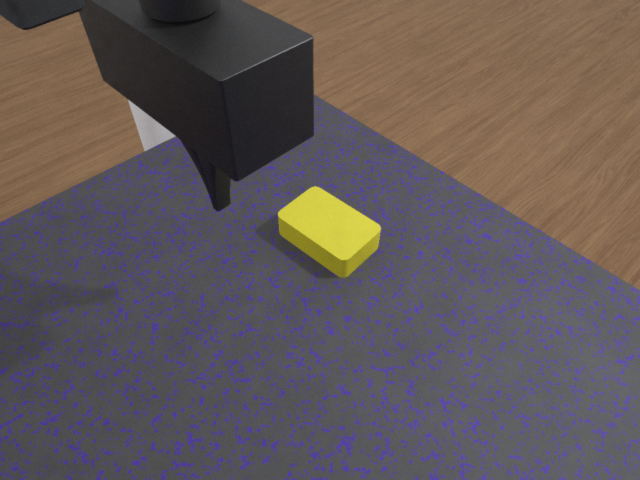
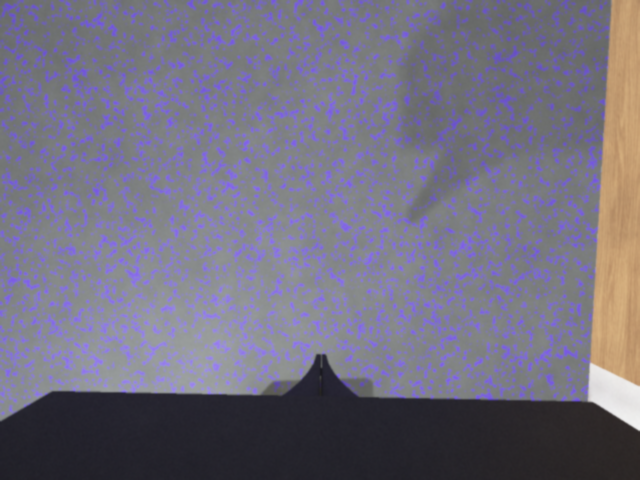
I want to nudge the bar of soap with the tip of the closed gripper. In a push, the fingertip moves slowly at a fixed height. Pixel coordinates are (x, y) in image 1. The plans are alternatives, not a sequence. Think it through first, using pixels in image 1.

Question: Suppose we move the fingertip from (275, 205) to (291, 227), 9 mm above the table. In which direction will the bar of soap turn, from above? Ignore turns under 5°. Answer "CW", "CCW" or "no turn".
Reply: Center of mass: (328, 230)
Looking along the push, its line passes 28 mm right of the center of mass.
Pushing on the right turns it counterclockwise.
Answer: CCW

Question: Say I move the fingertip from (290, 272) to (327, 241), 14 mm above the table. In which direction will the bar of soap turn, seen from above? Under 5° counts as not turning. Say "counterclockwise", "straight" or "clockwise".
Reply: Center of mass: (328, 230)
Looking along the push, its line passes 9 mm right of the center of mass.
Pushing on the right turns it counterclockwise.
Answer: counterclockwise

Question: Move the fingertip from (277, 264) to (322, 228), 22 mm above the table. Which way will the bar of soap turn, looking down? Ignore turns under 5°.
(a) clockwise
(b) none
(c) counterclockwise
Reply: Center of mass: (328, 230)
Looking along the push, its line passes 1 mm left of the center of mass.
That leaves almost no lever to turn it.
Answer: b

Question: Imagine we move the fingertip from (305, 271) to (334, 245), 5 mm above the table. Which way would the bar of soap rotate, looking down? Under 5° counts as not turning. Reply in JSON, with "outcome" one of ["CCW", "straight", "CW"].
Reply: Center of mass: (328, 230)
Looking along the push, its line passes 14 mm right of the center of mass.
Pushing on the right turns it counterclockwise.
Answer: {"outcome": "CCW"}

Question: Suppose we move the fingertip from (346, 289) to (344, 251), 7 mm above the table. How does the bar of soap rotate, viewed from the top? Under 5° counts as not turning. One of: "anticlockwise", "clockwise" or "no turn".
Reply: Center of mass: (328, 230)
Looking along the push, its line passes 15 mm right of the center of mass.
Pushing on the right turns it counterclockwise.
Answer: anticlockwise

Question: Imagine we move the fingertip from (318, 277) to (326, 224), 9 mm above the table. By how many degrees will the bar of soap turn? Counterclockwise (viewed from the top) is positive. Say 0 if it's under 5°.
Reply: Center of mass: (328, 230)
Looking along the push, its line passes 3 mm left of the center of mass.
That leaves almost no lever to turn it.
Answer: 0
